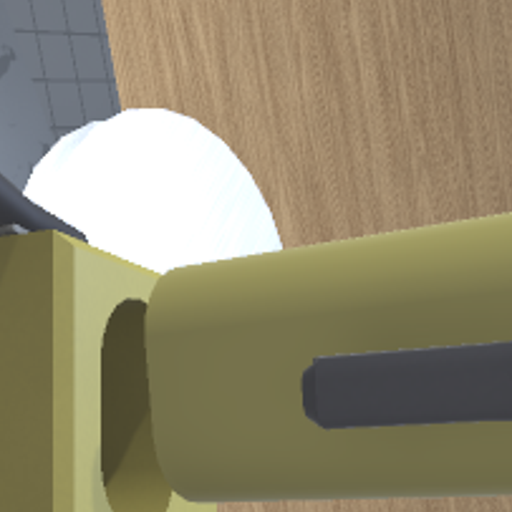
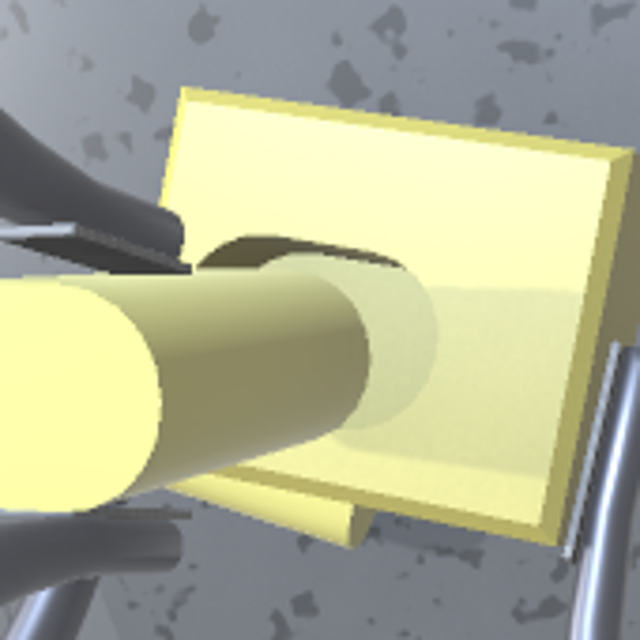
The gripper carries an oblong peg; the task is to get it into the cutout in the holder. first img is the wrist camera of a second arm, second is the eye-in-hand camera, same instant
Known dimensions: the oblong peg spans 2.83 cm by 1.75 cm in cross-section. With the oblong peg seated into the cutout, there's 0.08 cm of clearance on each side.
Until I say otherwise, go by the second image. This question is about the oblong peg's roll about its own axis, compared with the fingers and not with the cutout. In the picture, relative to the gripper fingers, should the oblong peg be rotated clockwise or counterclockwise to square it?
It should be rotated counterclockwise.
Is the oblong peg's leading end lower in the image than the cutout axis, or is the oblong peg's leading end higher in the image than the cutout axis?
lower
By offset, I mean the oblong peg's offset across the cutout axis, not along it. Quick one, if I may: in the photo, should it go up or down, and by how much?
Up, 4.3 mm
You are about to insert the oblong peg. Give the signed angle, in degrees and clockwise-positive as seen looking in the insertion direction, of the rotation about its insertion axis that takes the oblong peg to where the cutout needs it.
+8°
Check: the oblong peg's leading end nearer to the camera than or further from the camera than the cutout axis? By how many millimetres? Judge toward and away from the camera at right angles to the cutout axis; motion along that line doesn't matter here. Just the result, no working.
further, 2.5 mm
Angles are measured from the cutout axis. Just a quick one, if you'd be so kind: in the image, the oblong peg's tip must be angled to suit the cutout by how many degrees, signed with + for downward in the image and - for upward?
+9°
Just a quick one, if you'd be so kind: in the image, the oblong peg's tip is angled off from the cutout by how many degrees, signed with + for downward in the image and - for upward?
-9°
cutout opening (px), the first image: [139, 416]
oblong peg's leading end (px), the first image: [193, 385]
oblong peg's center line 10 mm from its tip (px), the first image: [263, 379]
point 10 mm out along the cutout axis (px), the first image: [210, 412]
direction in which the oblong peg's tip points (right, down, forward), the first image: [-0.80, -0.01, 0.60]
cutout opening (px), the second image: [303, 331]
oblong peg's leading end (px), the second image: [238, 355]
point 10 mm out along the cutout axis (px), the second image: [270, 320]
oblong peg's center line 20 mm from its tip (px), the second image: [155, 369]
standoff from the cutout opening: 9.8 mm
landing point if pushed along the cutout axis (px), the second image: [272, 364]
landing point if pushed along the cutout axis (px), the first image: [123, 390]
